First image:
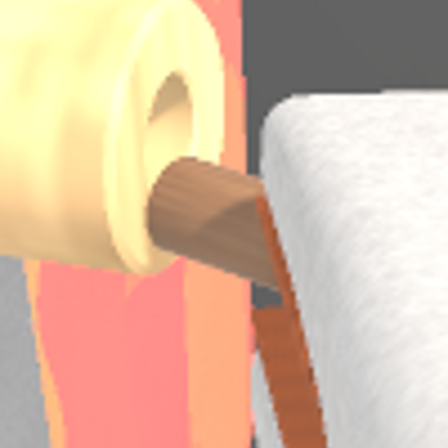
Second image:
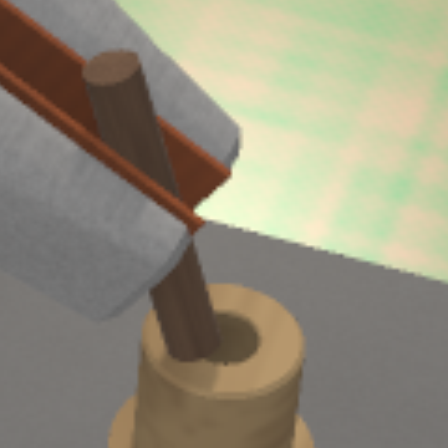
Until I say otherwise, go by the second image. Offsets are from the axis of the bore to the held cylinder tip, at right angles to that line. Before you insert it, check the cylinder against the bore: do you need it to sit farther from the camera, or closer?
Farther

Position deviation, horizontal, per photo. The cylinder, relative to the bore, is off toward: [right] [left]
Left

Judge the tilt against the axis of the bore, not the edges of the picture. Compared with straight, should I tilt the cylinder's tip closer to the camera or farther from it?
Farther from the camera.

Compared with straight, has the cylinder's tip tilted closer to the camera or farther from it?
Closer to the camera.

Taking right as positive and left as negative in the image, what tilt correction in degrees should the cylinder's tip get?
-17°
